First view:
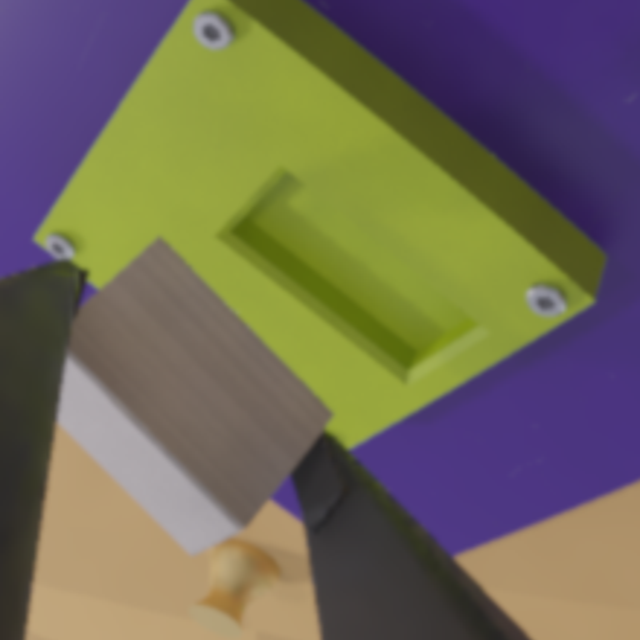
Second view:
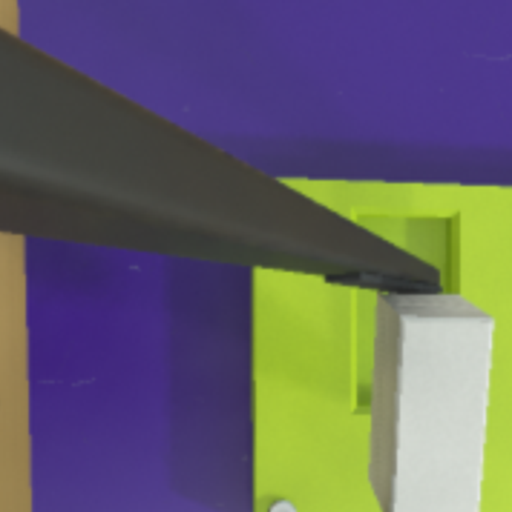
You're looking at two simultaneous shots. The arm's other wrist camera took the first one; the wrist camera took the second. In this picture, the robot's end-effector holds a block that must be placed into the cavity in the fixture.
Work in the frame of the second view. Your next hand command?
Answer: Swing the block's back end 2 deg right and 10 deg up in the image, pivoting on its leading end. Shift the block 5.6 mm right and 14.2 mm up in the image. Then guide it straight in.
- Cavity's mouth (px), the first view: (349, 283)
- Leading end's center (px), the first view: (225, 344)
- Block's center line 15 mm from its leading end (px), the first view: (168, 405)
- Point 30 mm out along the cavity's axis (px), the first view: (281, 411)
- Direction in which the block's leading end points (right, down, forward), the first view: [0.57, -0.55, 0.62]
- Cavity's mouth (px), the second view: (405, 311)
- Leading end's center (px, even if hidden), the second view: (411, 387)
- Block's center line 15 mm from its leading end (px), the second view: (427, 408)
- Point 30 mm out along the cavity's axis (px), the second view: (440, 312)
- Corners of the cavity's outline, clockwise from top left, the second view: (358, 213), (453, 216), (451, 405), (357, 407)
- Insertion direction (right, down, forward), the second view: [-0.23, -0.08, 0.97]
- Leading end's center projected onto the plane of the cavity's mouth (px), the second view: (381, 375)
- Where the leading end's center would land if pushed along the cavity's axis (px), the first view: (301, 217)
